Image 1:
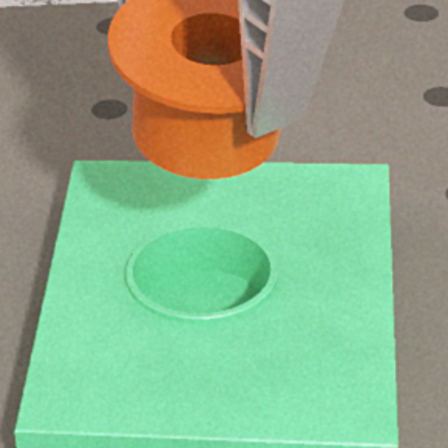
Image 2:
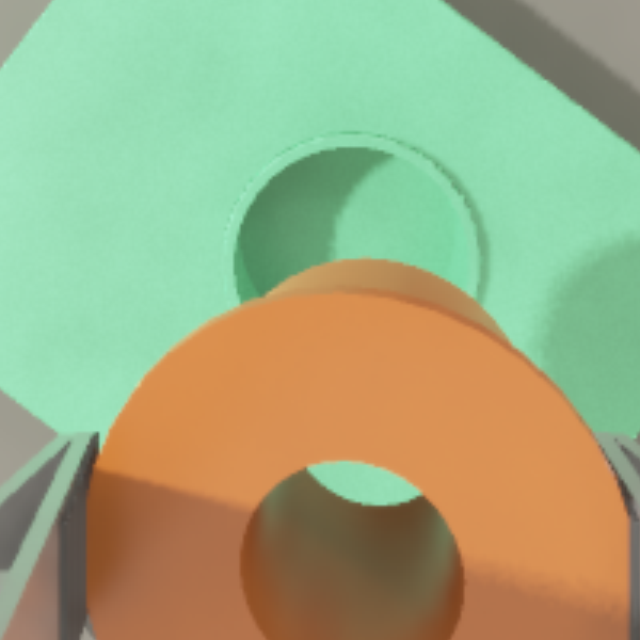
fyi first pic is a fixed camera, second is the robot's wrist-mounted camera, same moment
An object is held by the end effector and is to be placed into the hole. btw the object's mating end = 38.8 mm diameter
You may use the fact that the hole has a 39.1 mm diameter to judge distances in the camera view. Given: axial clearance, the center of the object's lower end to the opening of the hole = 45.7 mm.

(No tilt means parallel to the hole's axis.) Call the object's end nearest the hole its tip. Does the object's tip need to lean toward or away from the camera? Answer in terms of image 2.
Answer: It needs to lean toward the camera.
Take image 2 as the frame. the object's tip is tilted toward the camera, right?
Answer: no
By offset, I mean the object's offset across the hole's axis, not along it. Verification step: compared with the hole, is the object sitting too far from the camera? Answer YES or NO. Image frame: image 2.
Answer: YES
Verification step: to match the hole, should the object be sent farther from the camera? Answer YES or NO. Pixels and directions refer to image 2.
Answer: NO
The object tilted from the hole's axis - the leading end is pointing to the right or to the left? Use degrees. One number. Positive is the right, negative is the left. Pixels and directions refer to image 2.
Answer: +8.1
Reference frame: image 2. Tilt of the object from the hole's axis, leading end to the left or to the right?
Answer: Right
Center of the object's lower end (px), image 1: (205, 129)
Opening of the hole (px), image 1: (201, 268)
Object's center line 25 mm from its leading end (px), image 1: (211, 53)
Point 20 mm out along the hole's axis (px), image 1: (200, 211)
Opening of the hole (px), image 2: (351, 264)
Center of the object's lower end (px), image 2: (372, 418)
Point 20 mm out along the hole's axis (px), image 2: (358, 313)
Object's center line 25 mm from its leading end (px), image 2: (354, 545)
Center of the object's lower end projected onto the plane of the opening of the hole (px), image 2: (352, 276)
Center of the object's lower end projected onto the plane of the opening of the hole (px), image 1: (207, 265)
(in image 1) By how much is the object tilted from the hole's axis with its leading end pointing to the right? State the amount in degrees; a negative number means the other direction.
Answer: -4.1
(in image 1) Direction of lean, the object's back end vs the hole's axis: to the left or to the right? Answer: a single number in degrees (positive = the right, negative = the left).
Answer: +4.1
